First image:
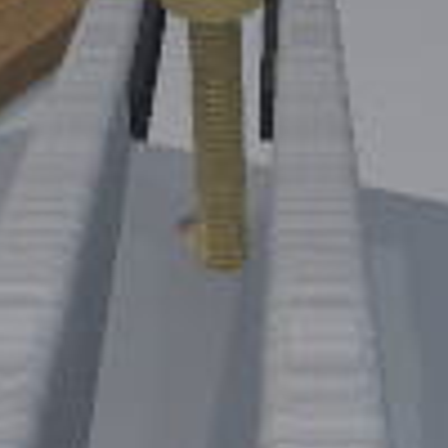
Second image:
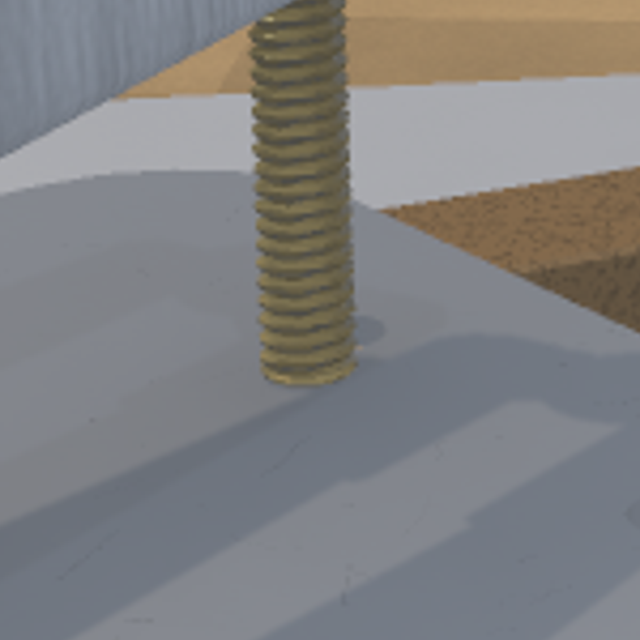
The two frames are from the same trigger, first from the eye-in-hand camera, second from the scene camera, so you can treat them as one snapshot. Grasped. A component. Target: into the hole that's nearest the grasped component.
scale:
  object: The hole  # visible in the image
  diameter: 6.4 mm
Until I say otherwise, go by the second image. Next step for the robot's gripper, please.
Move the component 1.7 mm right and 6.6 mm to the far side. Then push it straight in.
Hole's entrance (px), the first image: (202, 227)
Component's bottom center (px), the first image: (223, 259)
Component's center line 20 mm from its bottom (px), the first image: (218, 122)
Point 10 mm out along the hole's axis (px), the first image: (198, 162)
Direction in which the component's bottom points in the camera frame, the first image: [0.00, 0.85, 0.53]
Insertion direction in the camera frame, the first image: [0.00, 0.85, 0.53]
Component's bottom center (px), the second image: (309, 370)
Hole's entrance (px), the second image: (335, 332)
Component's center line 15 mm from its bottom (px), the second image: (301, 139)
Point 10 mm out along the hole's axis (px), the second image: (330, 182)
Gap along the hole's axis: 0.2 mm
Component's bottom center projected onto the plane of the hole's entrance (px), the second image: (309, 372)
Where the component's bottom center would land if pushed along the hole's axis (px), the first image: (224, 260)
